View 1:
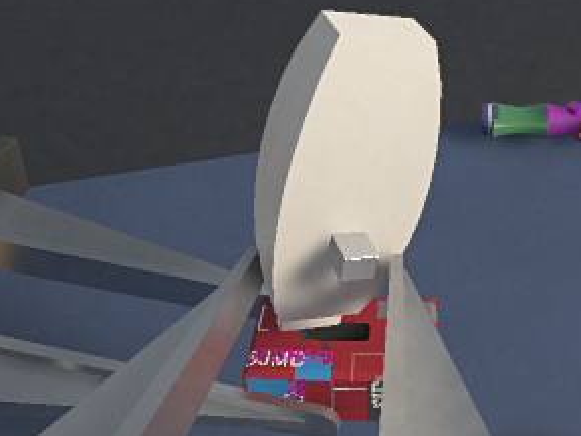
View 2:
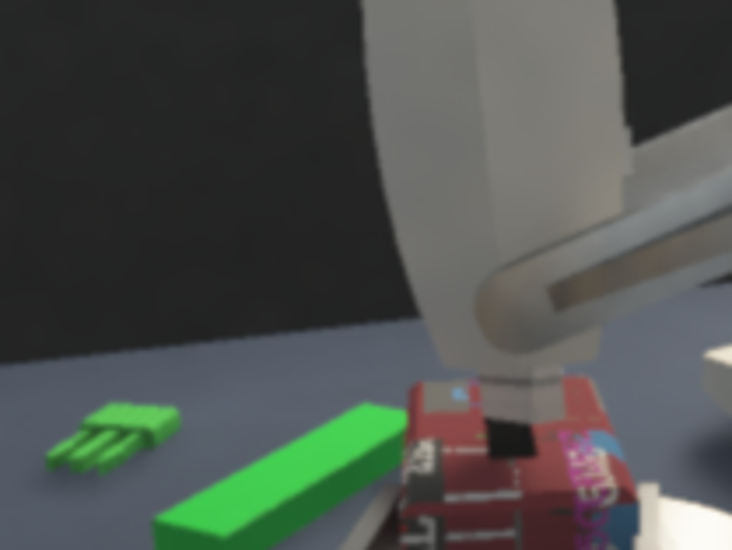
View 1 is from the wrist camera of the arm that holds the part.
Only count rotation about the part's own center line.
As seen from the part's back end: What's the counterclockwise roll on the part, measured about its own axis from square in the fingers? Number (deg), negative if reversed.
24
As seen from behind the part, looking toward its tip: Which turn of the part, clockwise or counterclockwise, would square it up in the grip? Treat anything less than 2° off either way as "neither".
Clockwise
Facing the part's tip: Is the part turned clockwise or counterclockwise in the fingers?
Clockwise
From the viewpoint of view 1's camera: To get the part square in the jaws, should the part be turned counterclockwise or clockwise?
Clockwise
